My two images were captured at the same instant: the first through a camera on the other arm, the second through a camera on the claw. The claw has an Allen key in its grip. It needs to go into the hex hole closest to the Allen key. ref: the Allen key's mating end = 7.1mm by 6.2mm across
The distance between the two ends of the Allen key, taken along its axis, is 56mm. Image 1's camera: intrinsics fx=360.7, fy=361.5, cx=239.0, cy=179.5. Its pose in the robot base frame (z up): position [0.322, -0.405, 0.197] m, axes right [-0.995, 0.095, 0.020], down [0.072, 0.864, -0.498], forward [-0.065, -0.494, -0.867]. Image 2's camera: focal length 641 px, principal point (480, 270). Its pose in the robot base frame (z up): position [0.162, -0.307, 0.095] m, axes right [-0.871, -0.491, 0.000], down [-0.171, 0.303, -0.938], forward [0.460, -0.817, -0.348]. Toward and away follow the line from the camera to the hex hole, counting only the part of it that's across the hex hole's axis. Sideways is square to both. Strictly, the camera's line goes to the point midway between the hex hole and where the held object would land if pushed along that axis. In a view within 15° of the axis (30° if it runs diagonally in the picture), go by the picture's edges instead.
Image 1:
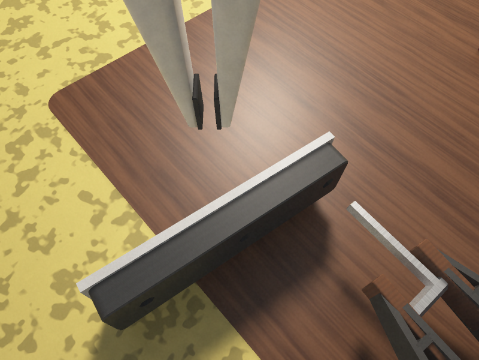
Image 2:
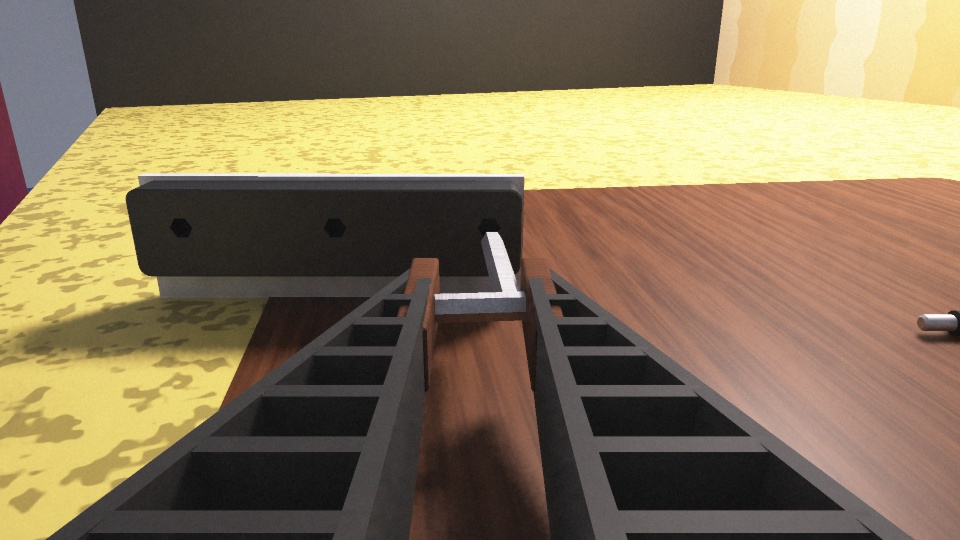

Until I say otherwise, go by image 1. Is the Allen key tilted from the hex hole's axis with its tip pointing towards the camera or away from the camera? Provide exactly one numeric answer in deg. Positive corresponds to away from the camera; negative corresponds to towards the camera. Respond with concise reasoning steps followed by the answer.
If it were straight, the Allen key would be seen about 81° from end-on
It's seen about 83° from end-on
Its rear end leans 83 - 81 = 2° away from the camera, so its tip points towards the camera
Final answer: -2

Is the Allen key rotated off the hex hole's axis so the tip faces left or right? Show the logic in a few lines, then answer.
Tip at (350, 205)
50 mm back along its center line: (432, 282)
If it were straight, that would be at (427, 287)
The difference has a component of 6.9 px right
At about 2.25 px/mm, that's 6.9 / 2.25 = 3.1 mm
Its rear end leans asin(3.1 / 50) = 4° that way, so its tip points left
Final answer: left

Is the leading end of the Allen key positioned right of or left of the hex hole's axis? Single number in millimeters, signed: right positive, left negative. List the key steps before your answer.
Tip at (350, 205), hex hole at (327, 183)
Gap along the axis ≈ 16.3 mm
Pushed straight in, it lands at (329, 181)
Its miss has a component of 1.7 px right
Scale that way ≈ 1.93 px/mm
Offset = 1.7 / 1.93 = 0.9 mm
Final answer: 0.9
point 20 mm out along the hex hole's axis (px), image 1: (354, 211)
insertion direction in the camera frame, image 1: [-0.57, -0.72, 0.40]
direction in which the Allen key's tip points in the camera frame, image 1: [-0.63, -0.68, 0.38]
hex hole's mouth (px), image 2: (489, 228)
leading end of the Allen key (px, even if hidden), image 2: (491, 240)
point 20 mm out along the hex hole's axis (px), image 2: (489, 246)
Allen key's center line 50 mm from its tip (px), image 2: (509, 302)
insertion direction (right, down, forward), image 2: [0.00, -0.35, 0.94]
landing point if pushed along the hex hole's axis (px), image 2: (490, 226)
